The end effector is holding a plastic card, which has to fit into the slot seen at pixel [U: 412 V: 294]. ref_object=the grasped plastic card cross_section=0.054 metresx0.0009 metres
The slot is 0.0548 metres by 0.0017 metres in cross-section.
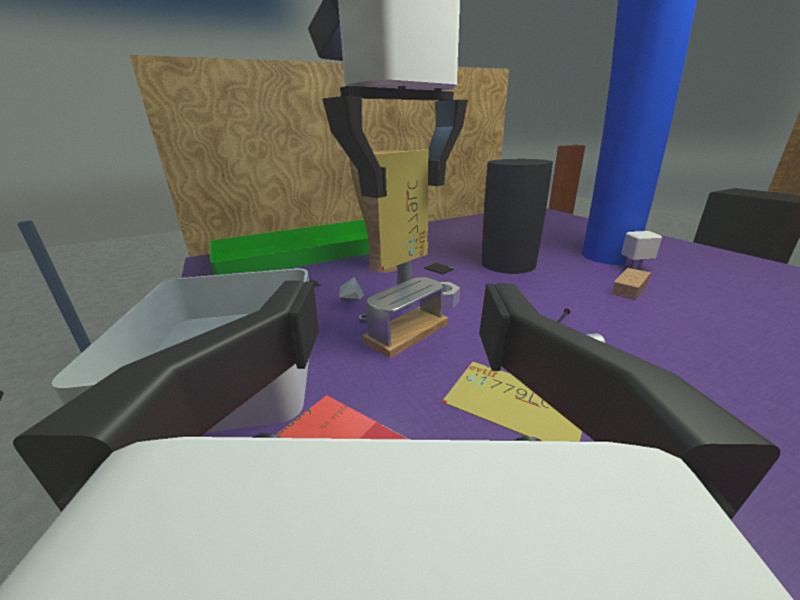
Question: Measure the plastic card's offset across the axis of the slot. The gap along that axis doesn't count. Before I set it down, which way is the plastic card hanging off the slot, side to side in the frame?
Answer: Left
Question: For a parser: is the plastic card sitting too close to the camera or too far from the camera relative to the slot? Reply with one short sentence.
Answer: It is too far from the camera.
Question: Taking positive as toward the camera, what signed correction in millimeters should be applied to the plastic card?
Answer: +3.9 mm
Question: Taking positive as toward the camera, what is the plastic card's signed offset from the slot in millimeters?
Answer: -3.9 mm
